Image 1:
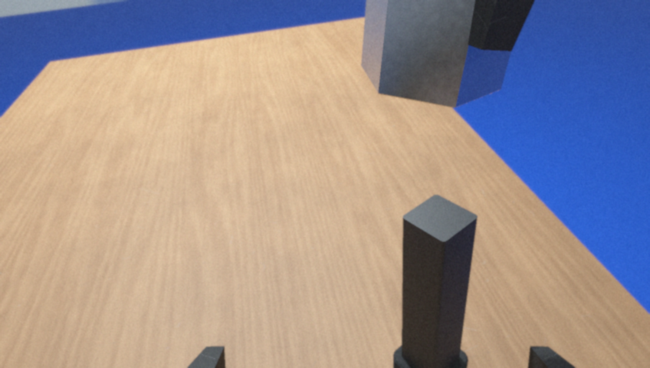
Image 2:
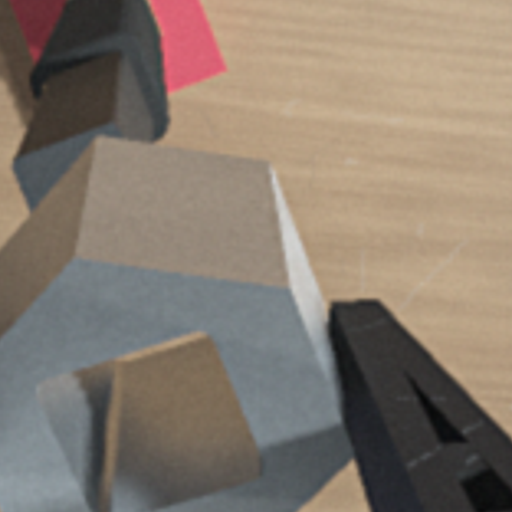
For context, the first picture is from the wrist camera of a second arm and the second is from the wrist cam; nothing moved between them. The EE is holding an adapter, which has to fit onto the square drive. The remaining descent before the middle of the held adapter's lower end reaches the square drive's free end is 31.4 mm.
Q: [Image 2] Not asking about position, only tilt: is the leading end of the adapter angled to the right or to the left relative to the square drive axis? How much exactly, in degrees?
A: right, 2°
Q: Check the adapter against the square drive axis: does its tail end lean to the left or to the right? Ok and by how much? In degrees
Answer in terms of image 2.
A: left, 2°
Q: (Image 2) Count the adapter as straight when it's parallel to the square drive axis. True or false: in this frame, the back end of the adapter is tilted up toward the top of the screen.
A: False
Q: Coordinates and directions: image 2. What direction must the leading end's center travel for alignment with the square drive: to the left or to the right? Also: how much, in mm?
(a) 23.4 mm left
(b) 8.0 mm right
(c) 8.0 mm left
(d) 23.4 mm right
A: c
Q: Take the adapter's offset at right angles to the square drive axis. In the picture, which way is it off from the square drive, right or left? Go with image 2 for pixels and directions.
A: right
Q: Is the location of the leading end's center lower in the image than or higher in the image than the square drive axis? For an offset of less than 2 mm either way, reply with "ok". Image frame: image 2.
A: ok
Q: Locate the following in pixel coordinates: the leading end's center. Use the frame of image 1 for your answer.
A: (428, 78)
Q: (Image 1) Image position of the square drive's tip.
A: (439, 216)
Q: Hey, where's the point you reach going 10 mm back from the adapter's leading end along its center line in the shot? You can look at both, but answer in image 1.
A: (436, 29)
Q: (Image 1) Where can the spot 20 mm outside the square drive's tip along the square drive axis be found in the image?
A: (444, 142)
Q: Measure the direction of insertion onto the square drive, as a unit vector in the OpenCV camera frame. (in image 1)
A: [0.08, 0.81, 0.58]
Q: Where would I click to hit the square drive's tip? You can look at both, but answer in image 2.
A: (83, 193)
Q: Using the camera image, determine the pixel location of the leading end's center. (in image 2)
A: (159, 281)
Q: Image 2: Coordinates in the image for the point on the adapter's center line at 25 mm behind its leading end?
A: (152, 427)
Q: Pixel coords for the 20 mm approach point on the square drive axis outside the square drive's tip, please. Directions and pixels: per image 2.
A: (74, 245)
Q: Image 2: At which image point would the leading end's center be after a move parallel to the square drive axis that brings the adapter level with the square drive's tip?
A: (156, 192)
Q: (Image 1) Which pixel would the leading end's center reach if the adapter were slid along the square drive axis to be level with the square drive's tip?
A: (423, 197)
